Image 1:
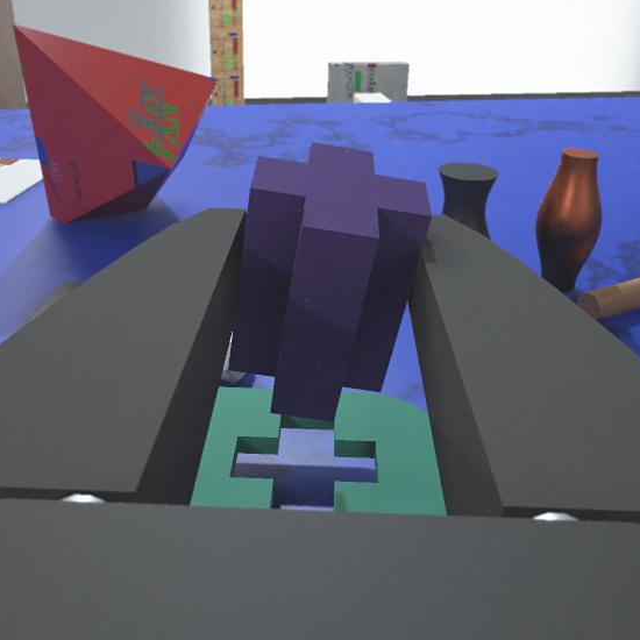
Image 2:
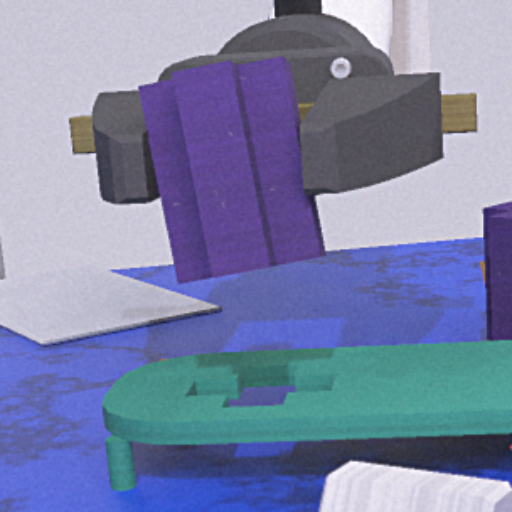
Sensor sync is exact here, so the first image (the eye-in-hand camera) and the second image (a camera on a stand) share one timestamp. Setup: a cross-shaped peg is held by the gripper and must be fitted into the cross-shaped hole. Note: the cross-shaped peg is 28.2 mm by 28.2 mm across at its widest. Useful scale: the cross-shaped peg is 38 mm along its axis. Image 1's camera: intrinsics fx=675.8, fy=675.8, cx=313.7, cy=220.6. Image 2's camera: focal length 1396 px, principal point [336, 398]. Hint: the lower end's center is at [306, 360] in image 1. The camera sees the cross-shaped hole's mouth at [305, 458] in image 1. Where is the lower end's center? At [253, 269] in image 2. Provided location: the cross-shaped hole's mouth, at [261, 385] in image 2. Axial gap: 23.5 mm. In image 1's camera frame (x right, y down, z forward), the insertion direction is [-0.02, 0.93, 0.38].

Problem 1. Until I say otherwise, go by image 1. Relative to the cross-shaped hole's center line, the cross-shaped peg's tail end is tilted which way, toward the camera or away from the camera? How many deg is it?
toward, 10°
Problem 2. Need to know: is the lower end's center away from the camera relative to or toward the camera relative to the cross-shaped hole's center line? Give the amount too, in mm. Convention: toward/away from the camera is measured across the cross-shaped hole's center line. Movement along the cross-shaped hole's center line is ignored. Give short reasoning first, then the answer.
Image 1: lower end at [306, 360], cross-shaped hole at [305, 458]
Image 2: lower end at [253, 269], cross-shaped hole at [261, 385]
Let g be the gap along the axis, d the offset away from image 1's camera, and s the offset to the right in image 1
s ≈ -0.2 mm
In image 1 it looks 17.5 mm out along the axis: 0.75 g + 0.66 d = 17.5
In image 2 it looks 22.6 mm out along the axis: 0.96 g - 0.27 d + 0.03 s = 22.6
Solving: g = 23.5 mm, d = -0.2 mm
So: toward, 0.2 mm
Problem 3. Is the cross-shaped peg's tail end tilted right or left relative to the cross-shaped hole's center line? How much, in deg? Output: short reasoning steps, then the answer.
Lower end at [306, 360]
30 mm back along its center line: [333, 228]
If it were straight, that would be at [309, 212]
The difference has a component of 23.7 px right
At about 5.91 px/mm, that's 23.7 / 5.91 = 4.0 mm
Its tail end leans asin(4.0 / 30) = 8° that way, so its lower end points left
So: right, 8°
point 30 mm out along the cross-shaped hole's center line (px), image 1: [307, 330]
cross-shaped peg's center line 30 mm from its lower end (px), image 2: [223, 117]
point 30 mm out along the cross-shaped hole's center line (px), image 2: [249, 237]
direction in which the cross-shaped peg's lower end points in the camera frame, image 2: [0.19, 0.98, 0.11]
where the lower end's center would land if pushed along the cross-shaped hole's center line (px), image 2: [262, 384]
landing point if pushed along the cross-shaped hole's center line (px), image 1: [304, 458]
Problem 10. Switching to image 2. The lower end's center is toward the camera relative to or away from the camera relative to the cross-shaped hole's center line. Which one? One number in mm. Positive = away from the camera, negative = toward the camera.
0.0
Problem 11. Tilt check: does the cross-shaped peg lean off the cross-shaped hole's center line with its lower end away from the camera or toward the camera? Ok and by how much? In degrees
toward, 11°
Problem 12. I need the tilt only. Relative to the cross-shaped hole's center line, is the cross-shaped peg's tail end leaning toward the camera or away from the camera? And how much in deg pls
away, 11°
